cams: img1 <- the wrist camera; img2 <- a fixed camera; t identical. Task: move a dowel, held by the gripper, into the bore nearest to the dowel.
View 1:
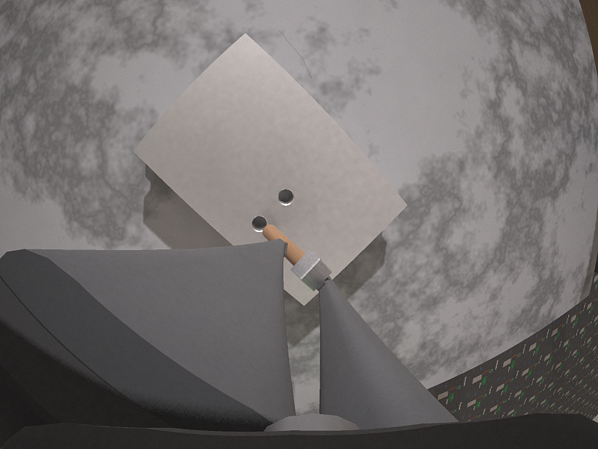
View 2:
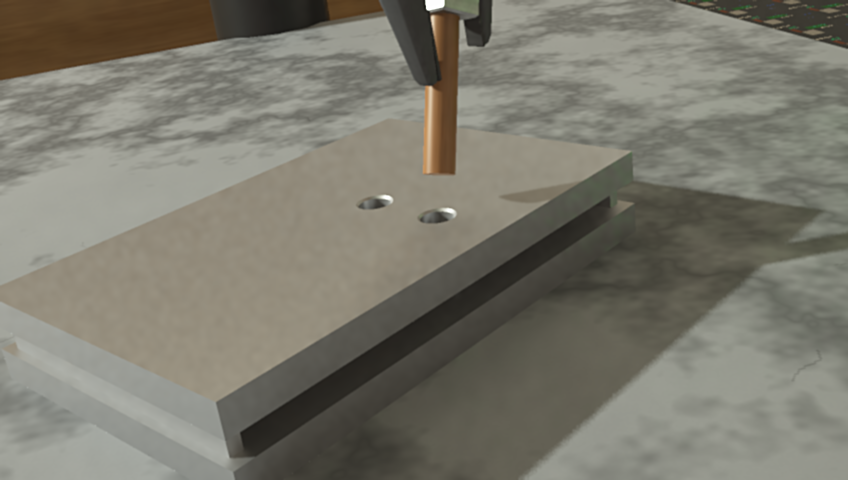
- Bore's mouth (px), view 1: (259, 223)
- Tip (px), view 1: (269, 231)
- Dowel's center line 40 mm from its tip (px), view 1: (314, 273)
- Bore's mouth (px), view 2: (436, 215)
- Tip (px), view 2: (439, 174)
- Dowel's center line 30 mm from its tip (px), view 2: (443, 34)
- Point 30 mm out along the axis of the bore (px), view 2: (418, 78)
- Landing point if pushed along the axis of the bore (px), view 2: (443, 207)
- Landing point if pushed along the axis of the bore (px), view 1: (268, 227)
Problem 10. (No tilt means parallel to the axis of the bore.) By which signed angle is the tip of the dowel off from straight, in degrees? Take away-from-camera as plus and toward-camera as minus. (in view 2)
-24°
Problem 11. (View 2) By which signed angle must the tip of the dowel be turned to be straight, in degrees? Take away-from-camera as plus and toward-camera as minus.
+24°
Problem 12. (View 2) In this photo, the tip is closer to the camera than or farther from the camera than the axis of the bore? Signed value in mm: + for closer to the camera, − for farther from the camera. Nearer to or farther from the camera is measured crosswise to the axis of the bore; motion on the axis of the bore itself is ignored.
-4.6
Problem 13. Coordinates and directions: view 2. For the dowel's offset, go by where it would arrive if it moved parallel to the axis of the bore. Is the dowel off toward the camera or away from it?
away
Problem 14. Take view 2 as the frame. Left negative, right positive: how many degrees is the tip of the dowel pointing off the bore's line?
-9°
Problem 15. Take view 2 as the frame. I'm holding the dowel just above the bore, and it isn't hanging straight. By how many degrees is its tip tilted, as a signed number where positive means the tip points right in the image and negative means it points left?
-9°
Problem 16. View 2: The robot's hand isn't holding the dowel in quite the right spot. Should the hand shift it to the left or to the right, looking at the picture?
It should shift it to the left.
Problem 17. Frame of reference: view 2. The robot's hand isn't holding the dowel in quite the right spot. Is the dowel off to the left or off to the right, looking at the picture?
It's off to the right.
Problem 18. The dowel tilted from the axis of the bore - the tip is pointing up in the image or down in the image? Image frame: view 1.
Up
